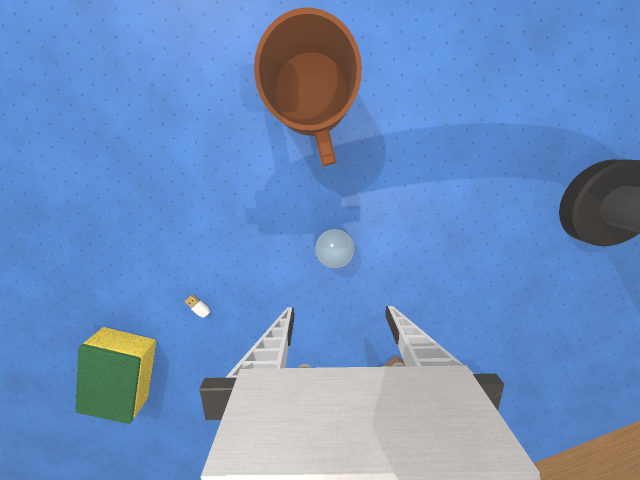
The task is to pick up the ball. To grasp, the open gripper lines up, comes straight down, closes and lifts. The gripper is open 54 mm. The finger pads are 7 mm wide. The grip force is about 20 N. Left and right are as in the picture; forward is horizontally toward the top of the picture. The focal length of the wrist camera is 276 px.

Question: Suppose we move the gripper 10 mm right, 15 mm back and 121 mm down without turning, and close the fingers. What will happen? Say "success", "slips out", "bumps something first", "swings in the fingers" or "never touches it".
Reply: slips out

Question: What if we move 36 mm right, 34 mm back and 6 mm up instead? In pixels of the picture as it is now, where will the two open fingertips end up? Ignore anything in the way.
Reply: [353, 366] and [442, 364]

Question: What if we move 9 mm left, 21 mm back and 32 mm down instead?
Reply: [287, 313] and [361, 311]

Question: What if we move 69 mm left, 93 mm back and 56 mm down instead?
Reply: [224, 368] and [285, 367]

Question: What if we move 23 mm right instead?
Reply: [333, 312] and [425, 311]
